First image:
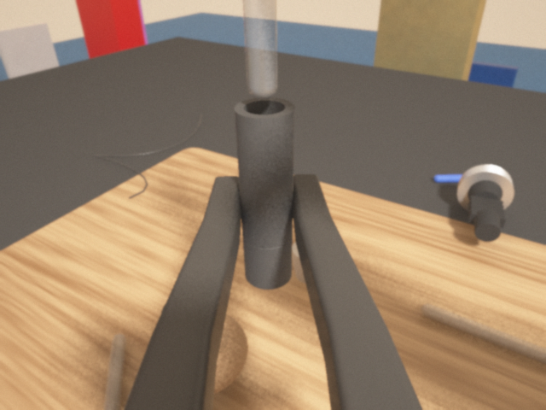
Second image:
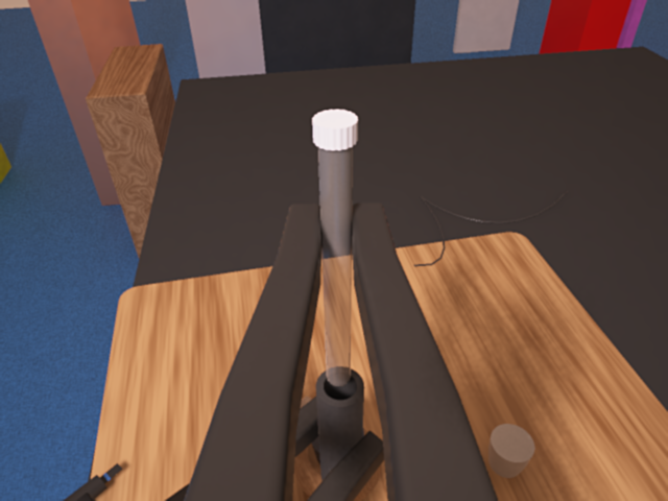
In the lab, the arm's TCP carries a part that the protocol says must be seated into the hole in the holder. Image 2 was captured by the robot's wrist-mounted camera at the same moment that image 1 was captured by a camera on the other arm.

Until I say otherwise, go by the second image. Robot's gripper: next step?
It's lined up and straight, so slide it straight in.
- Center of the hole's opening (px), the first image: (264, 107)
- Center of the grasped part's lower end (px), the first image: (262, 98)
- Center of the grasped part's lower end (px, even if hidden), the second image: (338, 381)
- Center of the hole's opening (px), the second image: (340, 385)
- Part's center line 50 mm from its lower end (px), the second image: (337, 281)
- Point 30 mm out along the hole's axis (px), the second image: (339, 331)
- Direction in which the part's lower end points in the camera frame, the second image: [0.02, 0.77, 0.63]
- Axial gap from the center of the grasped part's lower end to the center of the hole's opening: 0.0027 m
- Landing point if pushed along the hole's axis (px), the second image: (338, 385)
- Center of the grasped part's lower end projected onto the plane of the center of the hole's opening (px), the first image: (262, 107)
